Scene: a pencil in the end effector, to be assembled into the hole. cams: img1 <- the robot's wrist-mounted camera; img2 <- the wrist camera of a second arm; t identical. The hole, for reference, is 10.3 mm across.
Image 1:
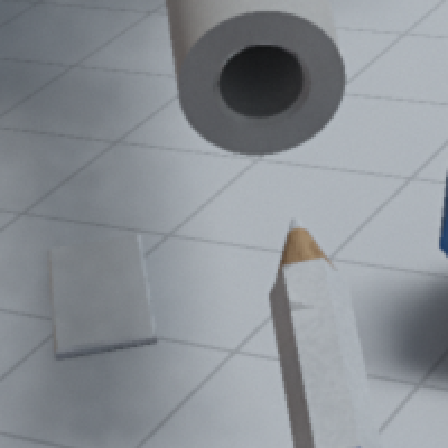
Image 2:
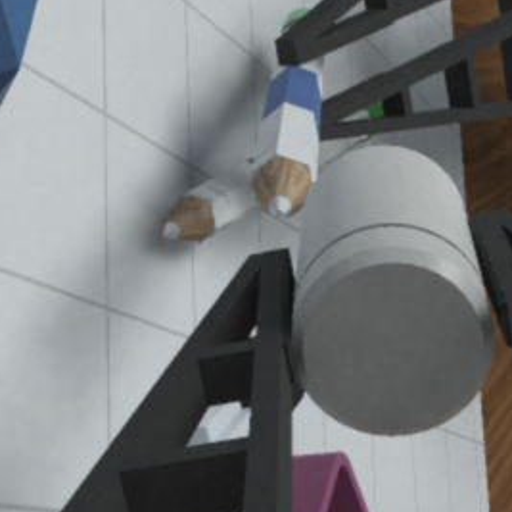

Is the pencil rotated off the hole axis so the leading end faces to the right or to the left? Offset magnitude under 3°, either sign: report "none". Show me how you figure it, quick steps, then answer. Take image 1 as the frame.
Leading end at (295, 220)
30 mm back along its center line: (327, 395)
If it were straight, that would be at (327, 395)
The difference has a component of 0.0 px to the left
At about 8.92 px/mm, that's 0.0 / 8.92 = 0.0 mm
Its rear end leans asin(0.0 / 30) = 0° that way
Final answer: none

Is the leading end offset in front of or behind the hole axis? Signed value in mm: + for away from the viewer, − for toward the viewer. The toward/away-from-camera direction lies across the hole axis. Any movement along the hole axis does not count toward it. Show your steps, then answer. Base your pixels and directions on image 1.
Image 1: leading end at (295, 220), hole at (262, 85)
Image 2: leading end at (279, 213), hole at (383, 225)
Let g be the gap along the axis, d the offset away from image 1's camera, and s the offset to the right in image 1
s ≈ 0.9 mm
In image 1 it looks 16.1 mm out along the axis: 0.59 g + 0.81 d = 16.1
In image 2 it looks -13.2 mm across the axis (right is positive): -1.0 d - 0.09 s = -13.2
Solving: g = 9.3 mm, d = 13.1 mm
Final answer: 13.1

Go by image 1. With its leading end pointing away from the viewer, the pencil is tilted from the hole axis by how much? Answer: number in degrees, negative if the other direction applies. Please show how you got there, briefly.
If it were straight, the pencil would be seen about 40° from end-on
It's seen about 40° from end-on
Its rear end leans 40 - 40 = 0°
Final answer: 0
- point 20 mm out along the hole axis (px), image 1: (281, 194)
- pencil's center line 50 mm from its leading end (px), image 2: (291, 119)
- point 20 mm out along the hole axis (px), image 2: (379, 179)
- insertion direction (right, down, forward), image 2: [-0.02, 0.31, -0.95]
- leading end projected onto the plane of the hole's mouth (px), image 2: (275, 236)
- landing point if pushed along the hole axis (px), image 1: (286, 172)
